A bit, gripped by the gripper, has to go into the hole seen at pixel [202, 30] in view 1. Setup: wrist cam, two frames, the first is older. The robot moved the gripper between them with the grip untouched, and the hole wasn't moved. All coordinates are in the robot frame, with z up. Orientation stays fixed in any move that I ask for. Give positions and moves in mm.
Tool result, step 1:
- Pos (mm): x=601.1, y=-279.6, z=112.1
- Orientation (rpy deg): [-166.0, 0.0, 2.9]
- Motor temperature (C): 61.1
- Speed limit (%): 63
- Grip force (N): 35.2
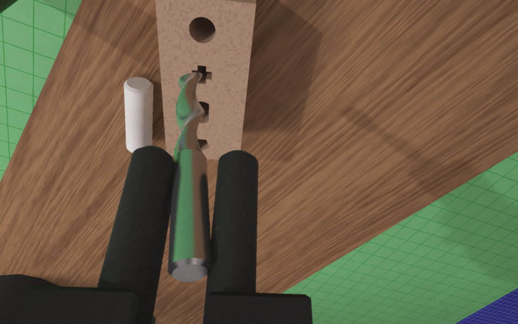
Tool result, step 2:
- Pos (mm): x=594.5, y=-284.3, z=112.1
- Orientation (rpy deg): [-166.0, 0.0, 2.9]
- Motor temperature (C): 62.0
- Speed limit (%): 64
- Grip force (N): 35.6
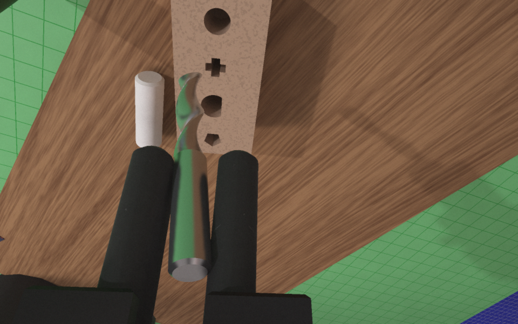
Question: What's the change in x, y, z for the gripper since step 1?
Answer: x=-6.6, y=-4.7, z=0.0
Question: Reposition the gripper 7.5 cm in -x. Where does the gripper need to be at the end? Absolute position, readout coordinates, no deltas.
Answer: x=519.5, y=-284.3, z=112.1
